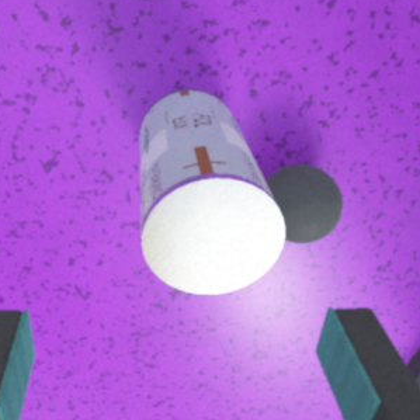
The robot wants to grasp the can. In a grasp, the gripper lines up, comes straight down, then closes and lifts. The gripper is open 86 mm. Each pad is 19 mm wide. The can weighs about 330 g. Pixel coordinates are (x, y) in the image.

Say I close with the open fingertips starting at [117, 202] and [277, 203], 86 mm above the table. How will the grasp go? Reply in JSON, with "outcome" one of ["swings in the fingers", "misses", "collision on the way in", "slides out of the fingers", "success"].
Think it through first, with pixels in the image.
Way in: clear.
The fingers overlap it by 36 mm from their tips.
Width at the pads: 64 mm
Once gripped, the pads press on it head-on.
Weight: about 330 g
Center of mass: [197, 176], 2 mm horizontally from the middle of where it's gripped
The pads can hold that.
Answer: {"outcome": "success"}
